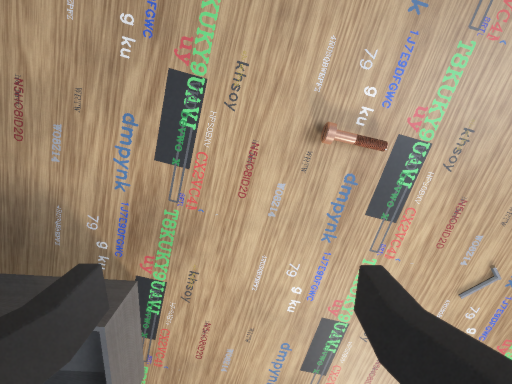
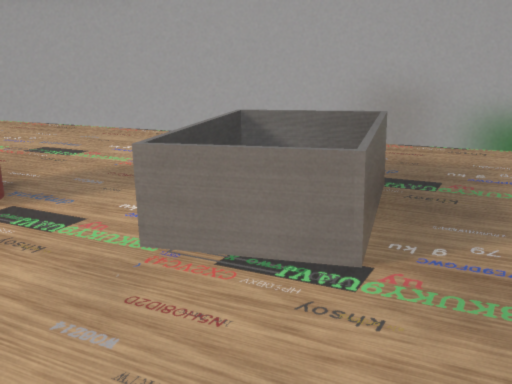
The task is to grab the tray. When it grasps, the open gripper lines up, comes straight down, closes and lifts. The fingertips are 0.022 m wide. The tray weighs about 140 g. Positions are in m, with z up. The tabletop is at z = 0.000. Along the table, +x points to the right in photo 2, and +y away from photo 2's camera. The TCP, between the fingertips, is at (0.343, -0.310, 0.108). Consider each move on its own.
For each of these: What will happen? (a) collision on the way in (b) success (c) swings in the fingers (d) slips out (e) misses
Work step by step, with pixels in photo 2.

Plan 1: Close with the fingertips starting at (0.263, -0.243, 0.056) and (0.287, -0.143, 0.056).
Open fingertips: (300, 164) and (331, 124)
Their height above the table: 0.056 m
Way in: clear.
Between the pads: nothing. They close 0.004 m short of it.
Answer: e

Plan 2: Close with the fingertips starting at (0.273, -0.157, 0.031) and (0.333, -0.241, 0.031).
Open fingertips: (307, 177) and (498, 227)
Their height above the table: 0.031 m
Way in: clear.
The fingers overlap it by 0.021 m from their tips.
Width at the pads: 0.015 m
Once gripped, the pads press on it about 20° from head-on.
Weight: about 140 g
Center of mass: (283, 179), 0.085 m horizontally from the middle of where it's gripped
The pads can hold that.
Answer: b

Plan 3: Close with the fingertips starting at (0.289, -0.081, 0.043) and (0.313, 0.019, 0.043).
Open fingertips: (320, 132) and (335, 114)
Their height above the table: 0.043 m
Way in: clear.
The fingers overlap it by 0.010 m from their tips.
Width at the pads: 0.003 m
Once gripped, the pads press on it head-on.
Weight: about 140 g
Center of mass: (283, 179), 0.078 m horizontally from the middle of where it's gripped
The pads can hold that.
Answer: b

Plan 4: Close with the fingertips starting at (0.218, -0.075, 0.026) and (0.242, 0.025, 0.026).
Open fingertips: (212, 158) and (250, 135)
Their height above the table: 0.026 m
Way in: a finger hits the tray at (214, 119).
Answer: a

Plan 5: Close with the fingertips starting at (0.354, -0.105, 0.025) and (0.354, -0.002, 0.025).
Open fingertips: (433, 165) and (391, 138)
Their height above the table: 0.025 m
Way in: clear.
Between the pads: nothing. They close 0.005 m to the side of it.
Answer: e
